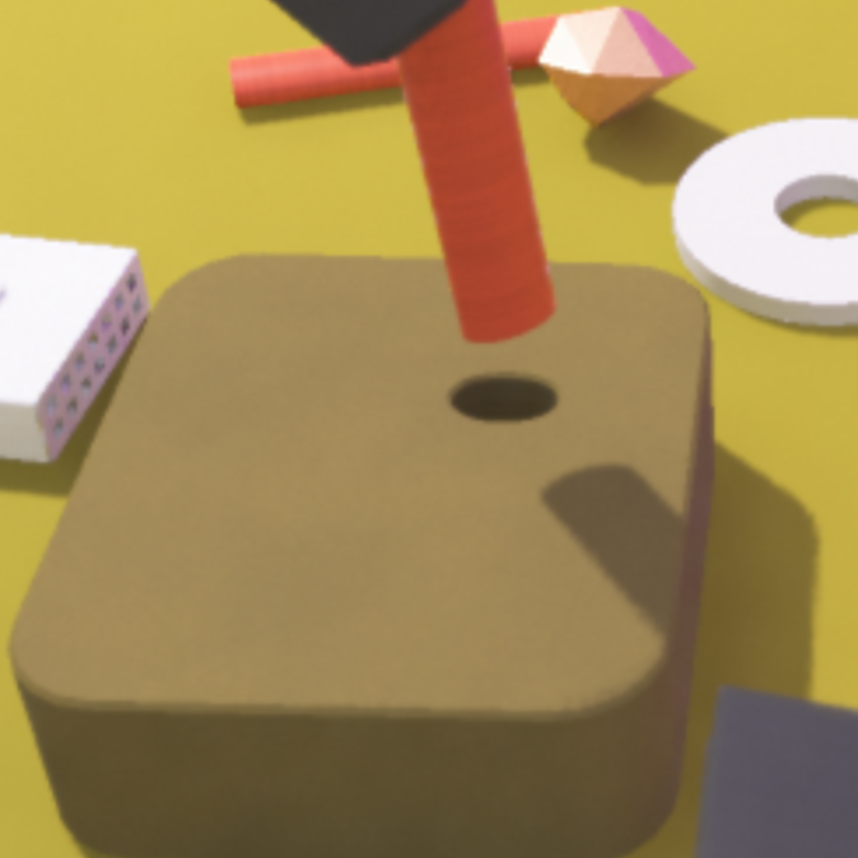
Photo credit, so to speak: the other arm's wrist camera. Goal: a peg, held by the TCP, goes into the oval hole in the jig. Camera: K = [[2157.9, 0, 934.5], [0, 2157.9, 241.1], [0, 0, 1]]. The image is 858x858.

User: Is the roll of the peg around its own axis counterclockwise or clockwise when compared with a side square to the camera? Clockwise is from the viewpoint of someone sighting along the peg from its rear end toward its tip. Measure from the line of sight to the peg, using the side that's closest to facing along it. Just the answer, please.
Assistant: Counterclockwise

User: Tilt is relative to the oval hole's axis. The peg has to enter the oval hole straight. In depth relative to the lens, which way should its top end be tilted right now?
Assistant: Away from the lens

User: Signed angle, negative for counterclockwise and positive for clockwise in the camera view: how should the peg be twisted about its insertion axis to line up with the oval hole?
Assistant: 29.9°

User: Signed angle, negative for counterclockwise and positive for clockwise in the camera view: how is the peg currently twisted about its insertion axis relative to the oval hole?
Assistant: -29.9°

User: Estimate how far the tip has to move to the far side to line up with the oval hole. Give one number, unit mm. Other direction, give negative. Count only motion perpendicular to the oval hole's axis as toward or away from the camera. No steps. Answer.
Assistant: 5.7

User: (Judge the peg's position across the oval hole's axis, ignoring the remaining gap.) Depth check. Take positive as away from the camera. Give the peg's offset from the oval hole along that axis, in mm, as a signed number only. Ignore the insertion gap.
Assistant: -5.7

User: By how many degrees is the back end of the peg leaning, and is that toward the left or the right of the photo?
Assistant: 5.0°, toward the left.

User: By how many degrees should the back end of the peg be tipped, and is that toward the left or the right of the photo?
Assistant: 5.0°, toward the right.
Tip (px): (509, 319)
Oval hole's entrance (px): (504, 396)
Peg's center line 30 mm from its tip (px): (461, 103)
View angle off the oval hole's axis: 48.6°
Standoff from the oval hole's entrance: 16.4 mm
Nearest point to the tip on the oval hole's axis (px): (493, 288)
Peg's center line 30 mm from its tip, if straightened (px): (487, 95)
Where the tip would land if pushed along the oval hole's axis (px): (520, 427)
